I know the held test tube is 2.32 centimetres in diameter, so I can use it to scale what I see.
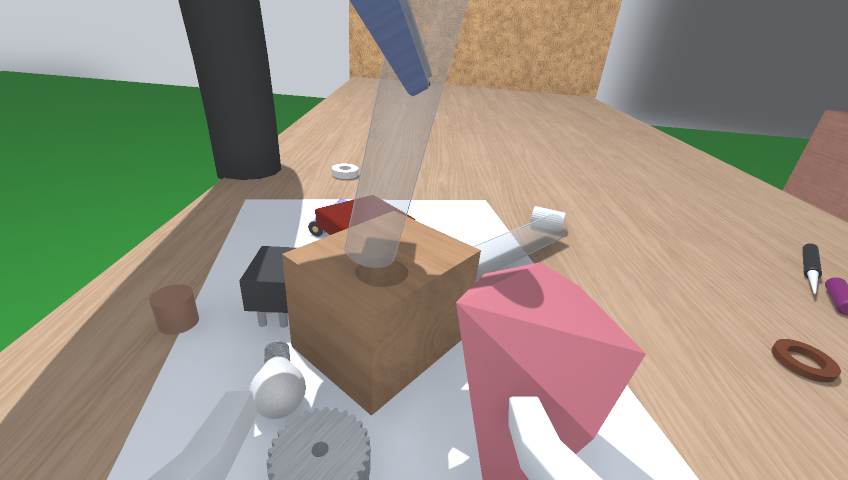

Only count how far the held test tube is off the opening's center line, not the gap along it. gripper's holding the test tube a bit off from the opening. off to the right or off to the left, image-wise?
to the left
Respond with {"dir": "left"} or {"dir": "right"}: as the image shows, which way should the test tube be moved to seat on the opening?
{"dir": "right"}
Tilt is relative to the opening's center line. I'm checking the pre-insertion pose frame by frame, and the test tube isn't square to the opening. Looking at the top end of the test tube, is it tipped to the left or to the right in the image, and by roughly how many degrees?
To the right, about 11°
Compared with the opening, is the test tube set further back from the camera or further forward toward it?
Further back
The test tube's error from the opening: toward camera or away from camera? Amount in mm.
Away from camera, 1.8 mm.
